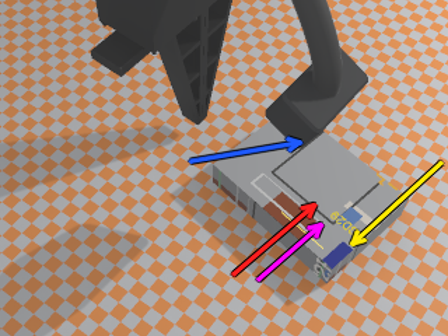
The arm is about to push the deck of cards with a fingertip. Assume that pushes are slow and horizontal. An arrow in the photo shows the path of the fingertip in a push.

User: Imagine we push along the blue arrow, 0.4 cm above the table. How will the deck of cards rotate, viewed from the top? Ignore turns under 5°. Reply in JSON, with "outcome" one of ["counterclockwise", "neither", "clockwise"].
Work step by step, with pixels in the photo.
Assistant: The push goes from (191, 161) to (299, 142).
In the photo, it goes mostly right.
The center of mass is at (307, 189). Projected to the push's height, it's at (306, 194).
The push's line passes above the center of mass.
Pushing right, above the center of mass, turns it clockwise.
Answer: {"outcome": "clockwise"}
